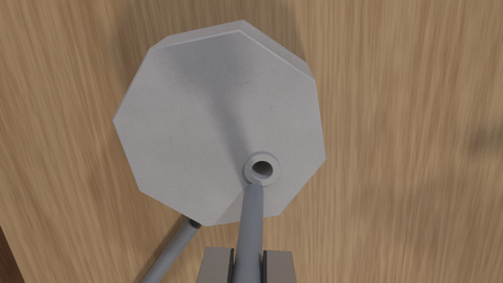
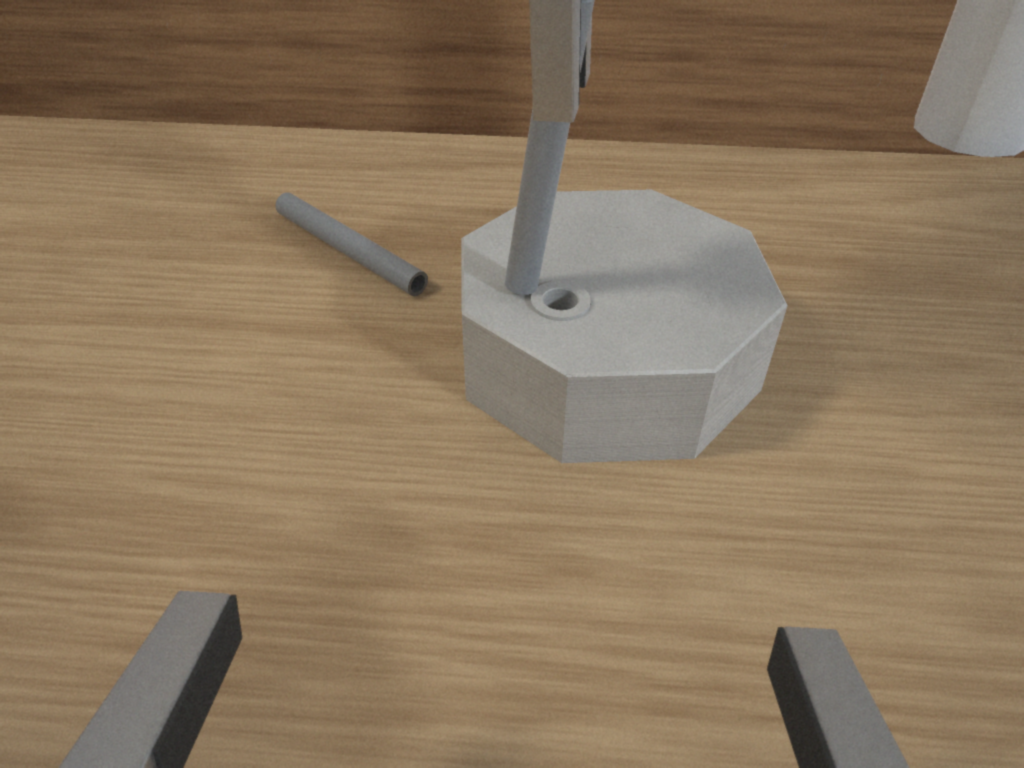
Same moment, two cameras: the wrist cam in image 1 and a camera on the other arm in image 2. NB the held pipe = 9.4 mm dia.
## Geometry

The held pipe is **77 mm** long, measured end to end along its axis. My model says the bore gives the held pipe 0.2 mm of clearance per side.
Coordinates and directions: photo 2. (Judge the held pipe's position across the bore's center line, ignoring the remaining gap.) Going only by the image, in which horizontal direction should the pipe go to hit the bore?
Rightward
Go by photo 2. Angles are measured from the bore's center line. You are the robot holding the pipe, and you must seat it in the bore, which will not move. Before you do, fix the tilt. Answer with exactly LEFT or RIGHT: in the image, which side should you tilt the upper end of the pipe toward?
LEFT
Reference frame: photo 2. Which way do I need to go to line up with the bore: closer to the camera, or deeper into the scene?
Closer to the camera.
